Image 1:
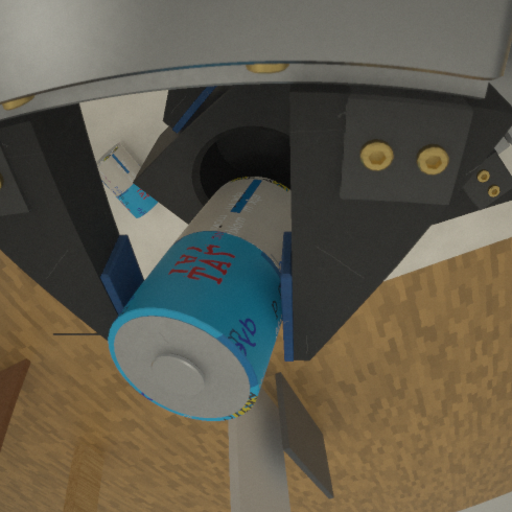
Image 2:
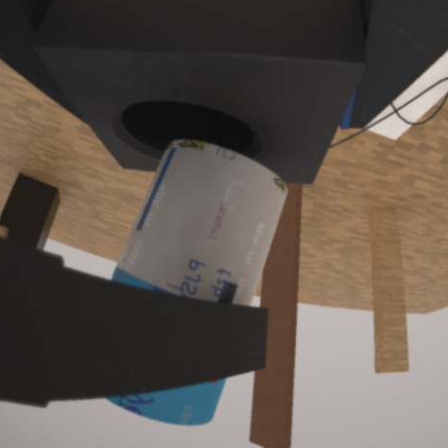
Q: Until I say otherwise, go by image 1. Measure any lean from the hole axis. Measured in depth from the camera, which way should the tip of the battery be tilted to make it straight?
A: Toward the camera

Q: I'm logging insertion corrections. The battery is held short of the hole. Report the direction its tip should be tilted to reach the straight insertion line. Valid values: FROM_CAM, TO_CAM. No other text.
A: TO_CAM

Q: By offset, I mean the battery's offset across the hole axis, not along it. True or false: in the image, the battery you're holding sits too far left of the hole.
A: False

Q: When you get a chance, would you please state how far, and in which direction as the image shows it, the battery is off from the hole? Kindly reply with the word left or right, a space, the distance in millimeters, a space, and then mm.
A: right 3.1 mm

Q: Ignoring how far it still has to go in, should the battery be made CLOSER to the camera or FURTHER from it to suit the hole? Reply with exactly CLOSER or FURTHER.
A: CLOSER

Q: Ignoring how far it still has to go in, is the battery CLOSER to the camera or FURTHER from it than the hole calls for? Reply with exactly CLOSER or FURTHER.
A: FURTHER

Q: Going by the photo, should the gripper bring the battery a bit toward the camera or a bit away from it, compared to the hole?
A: A bit toward the camera, 12.6 mm.

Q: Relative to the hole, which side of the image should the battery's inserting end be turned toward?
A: Left

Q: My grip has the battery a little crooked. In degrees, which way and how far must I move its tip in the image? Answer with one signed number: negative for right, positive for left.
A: 12°
